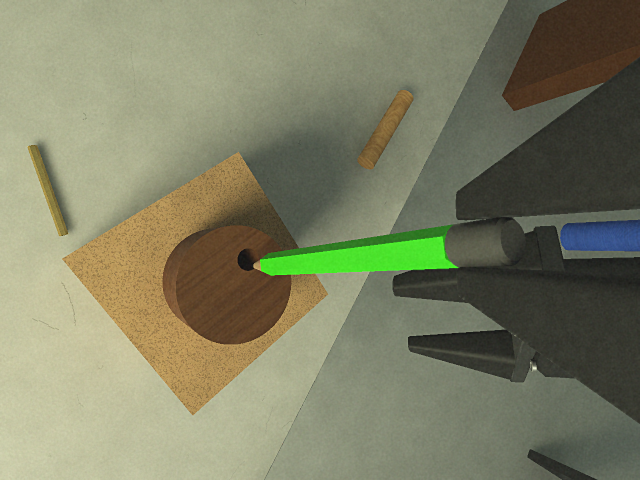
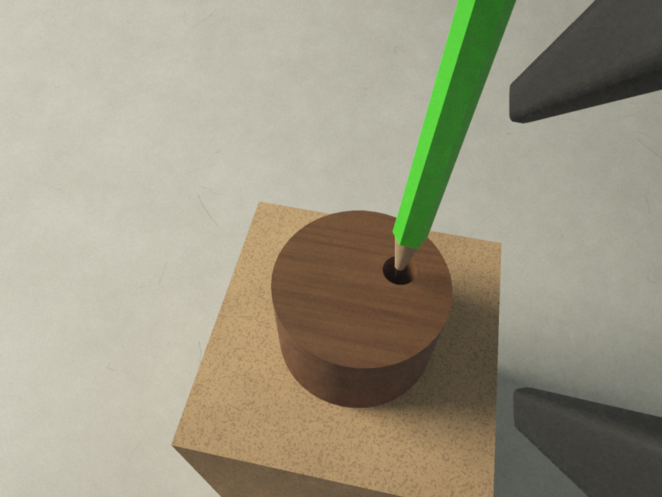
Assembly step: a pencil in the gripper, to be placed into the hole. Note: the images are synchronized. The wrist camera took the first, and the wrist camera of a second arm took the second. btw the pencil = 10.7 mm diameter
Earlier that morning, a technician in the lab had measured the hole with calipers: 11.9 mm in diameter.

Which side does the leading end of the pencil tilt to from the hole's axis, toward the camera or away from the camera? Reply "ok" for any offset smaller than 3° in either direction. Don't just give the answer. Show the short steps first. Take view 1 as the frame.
Leading end at (252, 265)
50 mm back along its center line: (296, 261)
If it were straight, that would be at (294, 270)
The difference has a component of 1.2 px away from the camera
At about 2.14 px/mm, that's 1.2 / 2.14 = 0.6 mm
Its back end leans asin(0.6 / 50) = 1° that way, so its leading end points toward the camera
So: ok
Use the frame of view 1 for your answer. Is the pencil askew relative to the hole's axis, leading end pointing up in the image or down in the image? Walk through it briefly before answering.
Leading end at (252, 265)
50 mm back along its center line: (296, 261)
If it were straight, that would be at (294, 270)
The difference has a component of 9.3 px up in the image
At about 2.4 px/mm, that's 9.3 / 2.4 = 3.9 mm
Its back end leans asin(3.9 / 50) = 4° that way, so its leading end points down in the image
So: Down
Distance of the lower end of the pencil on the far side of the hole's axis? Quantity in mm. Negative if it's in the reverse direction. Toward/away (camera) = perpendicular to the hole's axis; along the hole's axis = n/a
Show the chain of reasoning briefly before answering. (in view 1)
View 1: leading end at (252, 265), hole at (248, 259)
View 2: leading end at (396, 275), hole at (399, 270)
Let g be the gap along the axis, d the offset away from view 1's camera, and s the offset downward in view 1
s ≈ 3.1 mm
In view 1 it looks 2.3 mm out along the axis: 0.34 g + 0.94 d - 0.02 s = 2.3
In view 2 it looks -1.9 mm out along the axis: 0.54 g - 0.52 d - 0.66 s = -1.9
Solving: g = 2.0 mm, d = 1.8 mm
So: 1.8
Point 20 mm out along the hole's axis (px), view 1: (262, 260)
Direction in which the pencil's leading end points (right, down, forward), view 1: [-0.51, 0.09, 0.85]
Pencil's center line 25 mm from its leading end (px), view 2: (411, 230)
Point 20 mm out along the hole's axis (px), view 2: (407, 237)
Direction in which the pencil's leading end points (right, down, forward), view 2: [-0.08, 0.58, 0.81]
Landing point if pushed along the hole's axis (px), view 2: (396, 278)
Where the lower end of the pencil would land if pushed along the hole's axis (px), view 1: (250, 265)
